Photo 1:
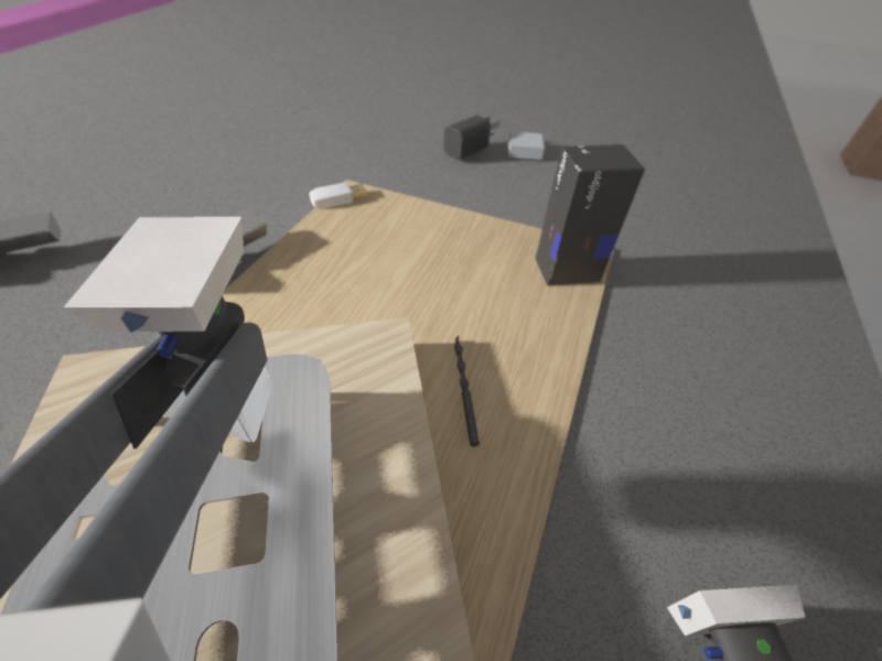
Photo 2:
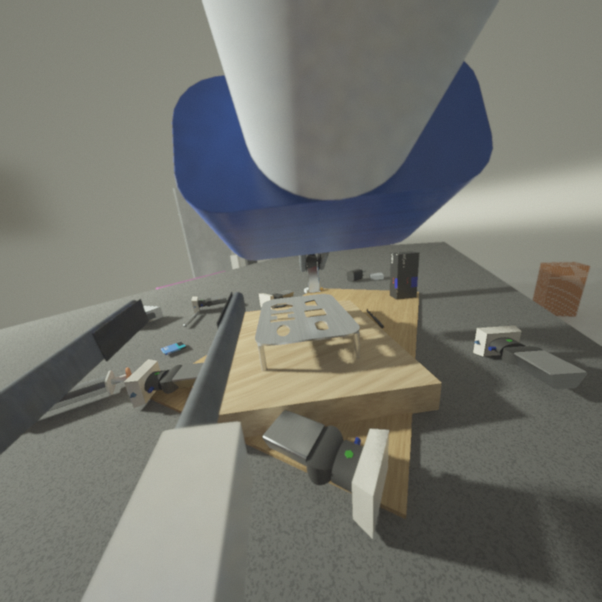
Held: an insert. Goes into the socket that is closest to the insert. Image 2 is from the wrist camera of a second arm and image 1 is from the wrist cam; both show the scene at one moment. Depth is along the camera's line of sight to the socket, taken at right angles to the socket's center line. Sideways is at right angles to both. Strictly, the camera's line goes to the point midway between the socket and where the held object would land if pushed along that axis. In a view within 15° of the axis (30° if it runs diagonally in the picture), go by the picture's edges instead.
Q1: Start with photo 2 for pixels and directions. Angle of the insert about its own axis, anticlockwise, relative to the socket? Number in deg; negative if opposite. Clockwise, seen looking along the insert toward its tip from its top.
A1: -10
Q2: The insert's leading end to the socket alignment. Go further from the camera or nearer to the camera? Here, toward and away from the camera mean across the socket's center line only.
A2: further
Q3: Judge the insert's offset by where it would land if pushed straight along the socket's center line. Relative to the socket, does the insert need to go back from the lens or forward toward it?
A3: Back from the lens, 1 mm.
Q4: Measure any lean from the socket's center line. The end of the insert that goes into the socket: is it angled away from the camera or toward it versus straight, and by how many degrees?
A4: Toward the camera, 2°
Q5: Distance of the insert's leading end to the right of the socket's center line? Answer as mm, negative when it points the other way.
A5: 6
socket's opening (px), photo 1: [242, 433]
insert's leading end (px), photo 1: [245, 411]
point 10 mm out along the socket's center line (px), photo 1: [233, 418]
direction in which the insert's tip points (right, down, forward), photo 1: [0.00, 0.69, 0.72]
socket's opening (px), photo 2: [310, 303]
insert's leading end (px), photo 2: [314, 290]
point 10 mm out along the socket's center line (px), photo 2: [310, 295]
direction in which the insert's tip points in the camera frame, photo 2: [0.11, 0.96, 0.25]
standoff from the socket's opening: 16 mm
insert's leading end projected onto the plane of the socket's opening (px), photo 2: [315, 303]
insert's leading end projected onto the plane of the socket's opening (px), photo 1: [258, 435]
